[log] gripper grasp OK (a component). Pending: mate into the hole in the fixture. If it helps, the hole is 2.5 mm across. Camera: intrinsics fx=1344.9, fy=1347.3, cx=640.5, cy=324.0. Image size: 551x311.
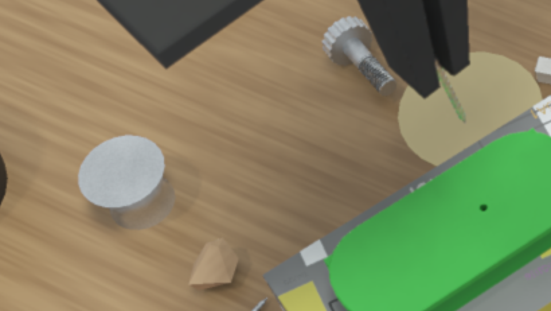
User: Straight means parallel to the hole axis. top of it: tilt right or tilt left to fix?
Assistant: right
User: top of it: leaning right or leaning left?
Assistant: left
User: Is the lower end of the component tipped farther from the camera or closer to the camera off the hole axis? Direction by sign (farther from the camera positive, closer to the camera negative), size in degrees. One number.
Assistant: -3
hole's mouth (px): (483, 207)
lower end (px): (465, 122)
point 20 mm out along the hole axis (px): (473, 170)
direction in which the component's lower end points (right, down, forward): [0.19, 0.46, 0.87]
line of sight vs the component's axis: 41°
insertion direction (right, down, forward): [0.04, 0.46, 0.89]
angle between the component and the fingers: 11°
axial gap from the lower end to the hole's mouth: 42.1 mm
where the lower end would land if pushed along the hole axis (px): (486, 204)
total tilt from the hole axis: 8°
